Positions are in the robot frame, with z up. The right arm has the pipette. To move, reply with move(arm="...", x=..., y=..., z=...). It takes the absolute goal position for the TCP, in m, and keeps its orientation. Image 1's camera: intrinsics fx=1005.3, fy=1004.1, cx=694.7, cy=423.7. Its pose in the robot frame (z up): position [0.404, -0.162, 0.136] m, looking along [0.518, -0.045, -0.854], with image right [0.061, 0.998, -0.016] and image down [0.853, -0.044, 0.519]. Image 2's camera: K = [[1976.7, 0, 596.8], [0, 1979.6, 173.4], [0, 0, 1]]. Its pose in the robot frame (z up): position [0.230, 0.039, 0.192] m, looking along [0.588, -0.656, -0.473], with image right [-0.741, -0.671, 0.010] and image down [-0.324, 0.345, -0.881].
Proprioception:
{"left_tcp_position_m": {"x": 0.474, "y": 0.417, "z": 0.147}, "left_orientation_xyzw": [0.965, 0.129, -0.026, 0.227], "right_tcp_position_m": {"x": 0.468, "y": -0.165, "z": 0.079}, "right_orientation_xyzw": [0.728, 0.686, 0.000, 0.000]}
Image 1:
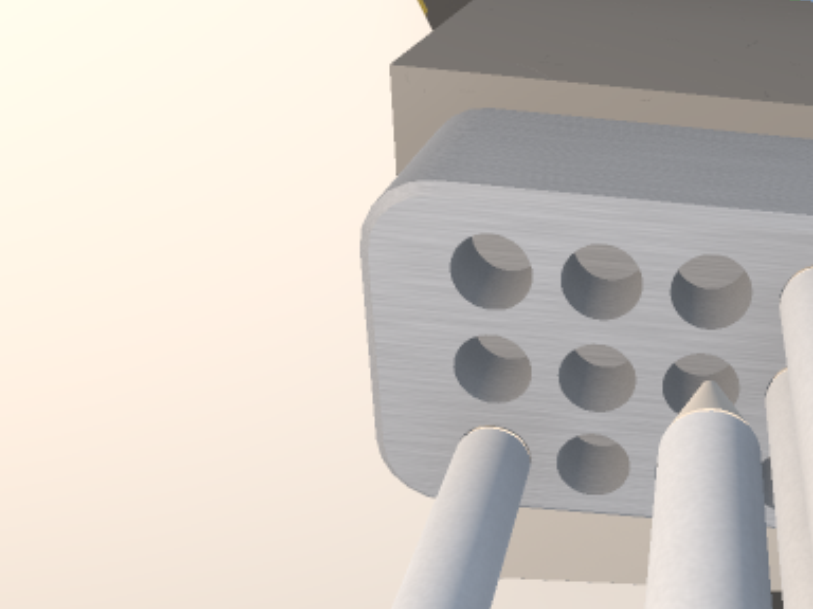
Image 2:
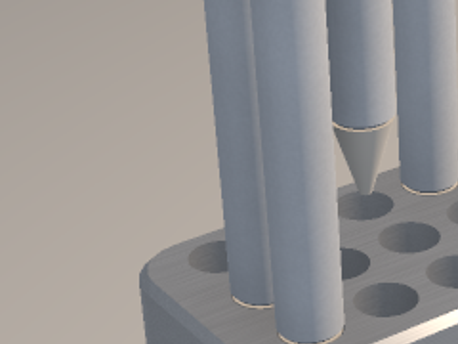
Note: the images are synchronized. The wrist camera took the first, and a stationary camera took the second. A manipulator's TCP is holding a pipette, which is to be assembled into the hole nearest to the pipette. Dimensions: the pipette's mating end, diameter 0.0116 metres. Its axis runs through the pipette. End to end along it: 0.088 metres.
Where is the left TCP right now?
{"x": 0.474, "y": 0.417, "z": 0.147}

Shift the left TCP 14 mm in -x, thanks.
move(arm="left", x=0.460, y=0.417, z=0.147)

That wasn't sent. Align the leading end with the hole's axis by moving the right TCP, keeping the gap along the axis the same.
move(arm="right", x=0.463, y=-0.165, z=0.079)
